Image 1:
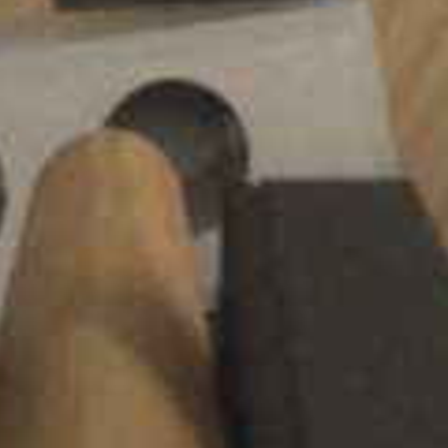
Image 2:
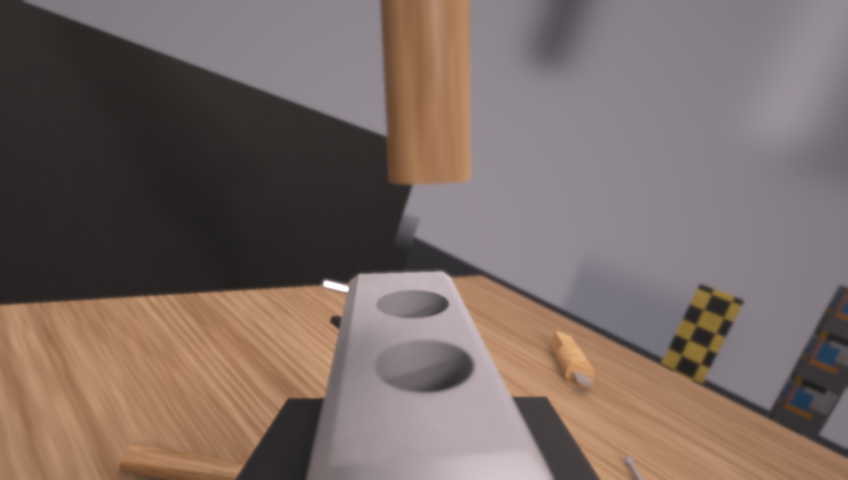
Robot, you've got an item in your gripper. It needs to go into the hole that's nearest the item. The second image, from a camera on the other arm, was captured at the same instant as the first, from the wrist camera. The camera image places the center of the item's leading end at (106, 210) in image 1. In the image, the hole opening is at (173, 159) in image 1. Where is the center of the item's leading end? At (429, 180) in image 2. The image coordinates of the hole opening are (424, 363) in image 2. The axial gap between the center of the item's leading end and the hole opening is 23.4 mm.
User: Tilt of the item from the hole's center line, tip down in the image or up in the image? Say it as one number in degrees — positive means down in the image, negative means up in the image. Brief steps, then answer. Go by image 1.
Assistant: Tip at (106, 210)
30 mm back along its center line: (101, 352)
If it were straight, that would be at (110, 331)
The difference has a component of 20.9 px down in the image
At about 21.58 px/mm, that's 20.9 / 21.58 = 1.0 mm
Its rear end leans asin(1.0 / 30) = 2° that way, so its tip points up in the image
Answer: -2
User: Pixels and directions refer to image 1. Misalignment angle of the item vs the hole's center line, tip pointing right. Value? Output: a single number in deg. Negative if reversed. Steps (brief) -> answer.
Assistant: Tip at (106, 210)
30 mm back along its center line: (101, 352)
If it were straight, that would be at (110, 331)
The difference has a component of 8.6 px left
At about 20.08 px/mm, that's 8.6 / 20.08 = 0.4 mm
Its rear end leans asin(0.4 / 30) = 1° that way, so its tip points right
Answer: +1
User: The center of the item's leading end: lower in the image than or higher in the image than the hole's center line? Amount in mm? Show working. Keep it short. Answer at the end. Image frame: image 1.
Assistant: Tip at (106, 210), hole at (173, 159)
Gap along the axis ≈ 23.4 mm
Pushed straight in, it lands at (104, 154)
Its miss has a component of 5.9 px up in the image
Scale that way ≈ 12.54 px/mm
Offset = 5.9 / 12.54 = 0.5 mm
Answer: higher, 0.5 mm
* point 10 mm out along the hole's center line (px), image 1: (179, 181)
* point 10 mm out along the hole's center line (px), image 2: (424, 291)
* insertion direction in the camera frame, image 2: [0.00, 0.97, 0.24]
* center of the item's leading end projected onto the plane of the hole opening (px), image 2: (429, 342)
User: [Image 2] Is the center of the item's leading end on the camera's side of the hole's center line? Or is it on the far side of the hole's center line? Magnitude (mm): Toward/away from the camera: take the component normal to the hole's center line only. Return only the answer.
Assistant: far side, 5.7 mm
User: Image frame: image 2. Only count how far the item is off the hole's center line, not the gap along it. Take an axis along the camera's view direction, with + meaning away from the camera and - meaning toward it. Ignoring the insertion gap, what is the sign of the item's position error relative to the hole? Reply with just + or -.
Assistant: +
